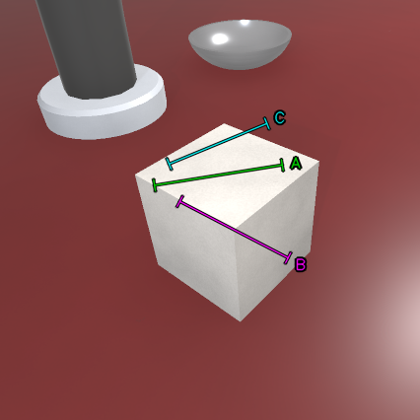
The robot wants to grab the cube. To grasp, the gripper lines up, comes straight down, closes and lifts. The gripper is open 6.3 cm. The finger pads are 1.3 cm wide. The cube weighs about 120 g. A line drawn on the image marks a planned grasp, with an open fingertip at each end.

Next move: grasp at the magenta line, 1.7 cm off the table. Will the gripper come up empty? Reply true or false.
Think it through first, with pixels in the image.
Open fingertips: (179, 201) and (288, 257)
Way in: clear.
The fingers overlap it by 3.3 cm from their tips.
Width at the pads: 5.0 cm
Once gripped, the pads press on it head-on.
Weight: about 120 g
Center of mass: (231, 217), 0.1 cm horizontally from the middle of where it's gripped
The pads can hold that.
Answer: false
